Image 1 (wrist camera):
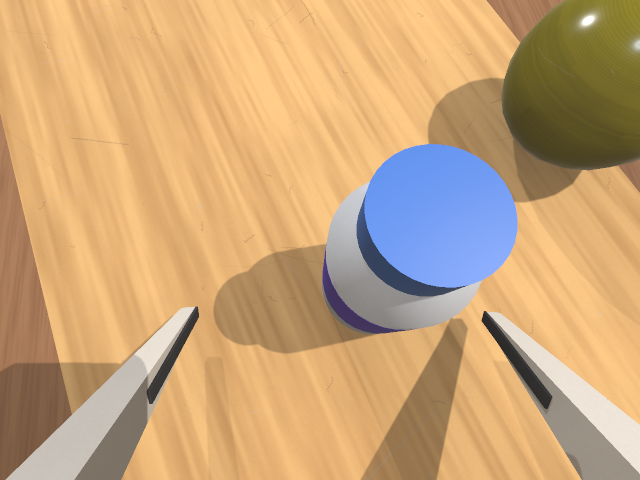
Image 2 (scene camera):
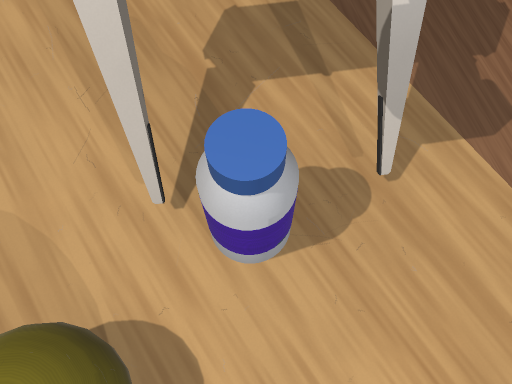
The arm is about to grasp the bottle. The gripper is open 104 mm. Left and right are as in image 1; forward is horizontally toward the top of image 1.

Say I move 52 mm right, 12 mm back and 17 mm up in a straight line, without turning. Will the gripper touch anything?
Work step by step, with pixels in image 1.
Path of the gripper's tip: (341, 313) to (512, 350)
Height above the table: 12 mm to 28 mm
Nothing is in the way.
Answer: No.
